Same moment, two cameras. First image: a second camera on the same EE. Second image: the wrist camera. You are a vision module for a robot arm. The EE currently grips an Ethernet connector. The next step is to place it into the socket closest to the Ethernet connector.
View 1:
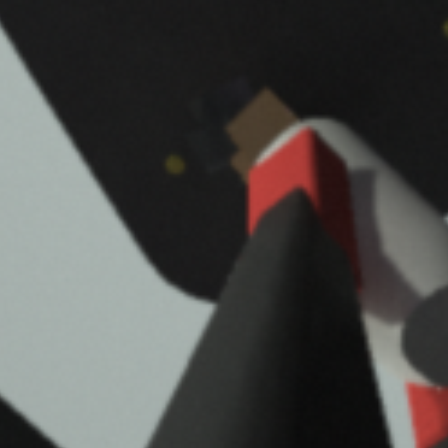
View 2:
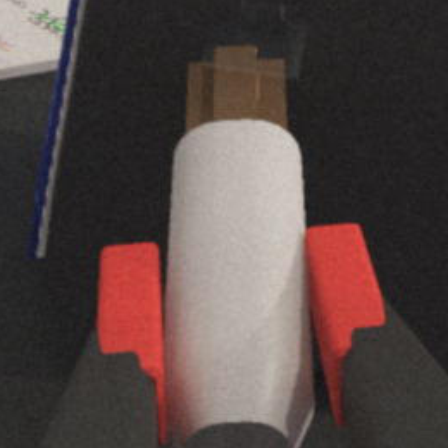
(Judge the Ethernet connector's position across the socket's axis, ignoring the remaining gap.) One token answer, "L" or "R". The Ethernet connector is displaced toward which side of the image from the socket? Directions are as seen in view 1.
R
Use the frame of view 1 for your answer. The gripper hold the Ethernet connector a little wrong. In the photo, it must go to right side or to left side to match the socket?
Left side
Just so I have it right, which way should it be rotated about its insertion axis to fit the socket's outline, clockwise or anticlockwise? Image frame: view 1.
Clockwise
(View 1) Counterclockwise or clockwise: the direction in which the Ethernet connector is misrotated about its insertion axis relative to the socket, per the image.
counterclockwise
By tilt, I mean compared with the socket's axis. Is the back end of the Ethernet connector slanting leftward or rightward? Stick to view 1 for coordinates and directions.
It slants rightward.
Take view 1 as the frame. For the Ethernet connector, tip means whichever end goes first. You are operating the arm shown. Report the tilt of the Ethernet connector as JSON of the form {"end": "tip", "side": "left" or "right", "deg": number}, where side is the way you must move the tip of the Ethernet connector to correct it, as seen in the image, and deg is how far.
{"end": "tip", "side": "right", "deg": 14}
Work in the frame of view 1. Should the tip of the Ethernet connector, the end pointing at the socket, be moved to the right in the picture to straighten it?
Yes
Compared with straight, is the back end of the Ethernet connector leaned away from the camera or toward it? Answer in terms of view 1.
Toward the camera
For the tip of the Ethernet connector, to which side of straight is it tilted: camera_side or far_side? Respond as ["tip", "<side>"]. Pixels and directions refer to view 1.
["tip", "far_side"]
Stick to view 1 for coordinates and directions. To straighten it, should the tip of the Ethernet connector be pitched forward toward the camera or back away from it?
The tip should be pitched forward toward the camera.
